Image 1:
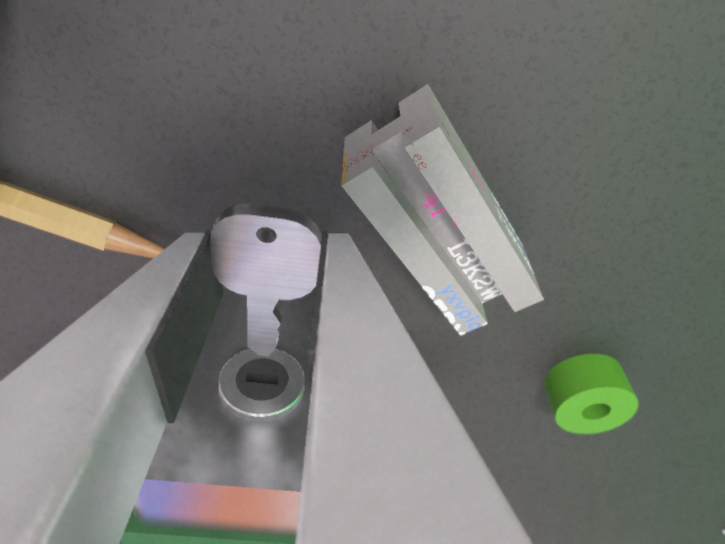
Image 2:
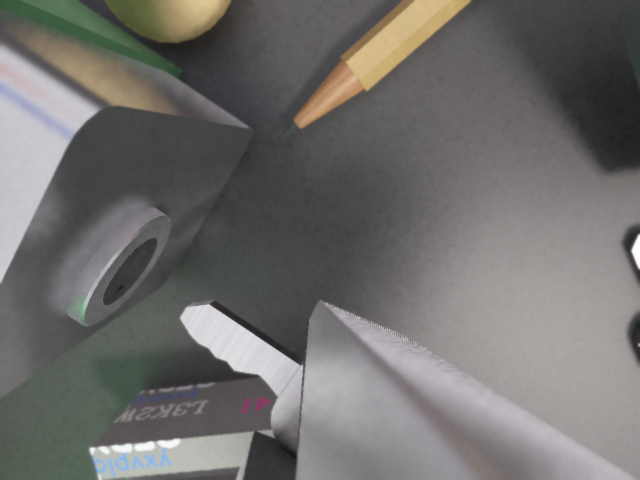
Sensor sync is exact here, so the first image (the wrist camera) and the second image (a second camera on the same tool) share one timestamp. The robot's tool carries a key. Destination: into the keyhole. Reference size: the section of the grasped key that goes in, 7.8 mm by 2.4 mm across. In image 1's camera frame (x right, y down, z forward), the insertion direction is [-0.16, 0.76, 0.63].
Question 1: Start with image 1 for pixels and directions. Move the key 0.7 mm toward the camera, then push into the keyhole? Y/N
No. That move goes the wrong way. Swing the key's tail end 3° away from the camera, pivoting on its leading end. Move the key 0.7 mm away from the camera. Then push it straight in.
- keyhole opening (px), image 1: [262, 378]
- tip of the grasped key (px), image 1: [264, 351]
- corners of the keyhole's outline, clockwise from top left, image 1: [247, 372], [279, 375], [277, 384], [245, 381]
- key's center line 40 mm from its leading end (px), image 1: [267, 225]
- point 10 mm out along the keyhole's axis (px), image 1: [263, 354]
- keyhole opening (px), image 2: [131, 271]
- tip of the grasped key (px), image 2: [186, 310]
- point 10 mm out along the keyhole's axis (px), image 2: [180, 302]
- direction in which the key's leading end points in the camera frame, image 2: [-0.83, -0.55, 0.02]
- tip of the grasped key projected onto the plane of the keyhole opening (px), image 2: [128, 273]
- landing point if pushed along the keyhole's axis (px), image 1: [262, 381]
